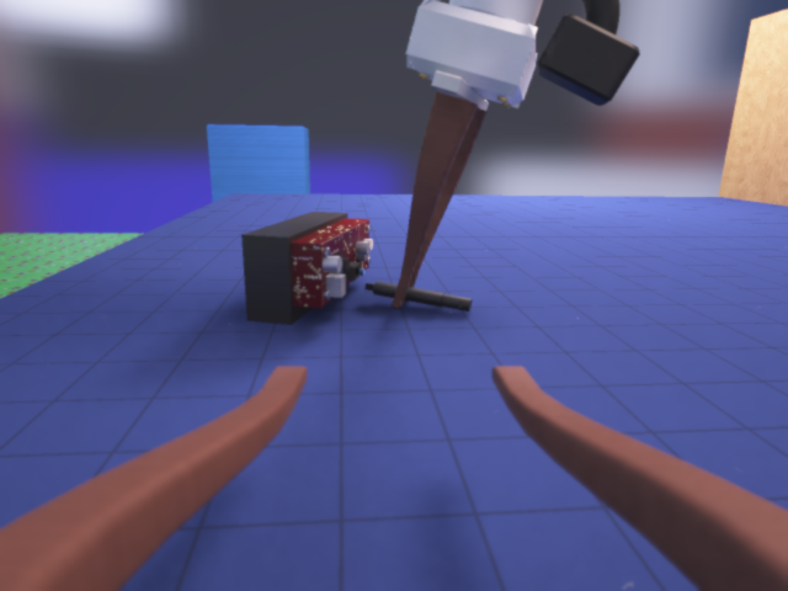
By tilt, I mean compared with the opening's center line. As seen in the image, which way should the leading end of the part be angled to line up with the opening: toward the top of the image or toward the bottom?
bottom
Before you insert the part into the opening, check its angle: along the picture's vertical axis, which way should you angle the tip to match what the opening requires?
Down
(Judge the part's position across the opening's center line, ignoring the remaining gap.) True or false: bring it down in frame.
False
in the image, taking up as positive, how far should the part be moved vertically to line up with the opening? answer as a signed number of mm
+8 mm
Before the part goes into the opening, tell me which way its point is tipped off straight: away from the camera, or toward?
Away
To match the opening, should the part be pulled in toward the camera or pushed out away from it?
Pulled in
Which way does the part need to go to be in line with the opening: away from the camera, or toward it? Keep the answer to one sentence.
It needs to go toward the camera.
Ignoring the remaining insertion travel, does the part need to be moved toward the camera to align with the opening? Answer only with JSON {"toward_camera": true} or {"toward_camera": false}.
{"toward_camera": true}
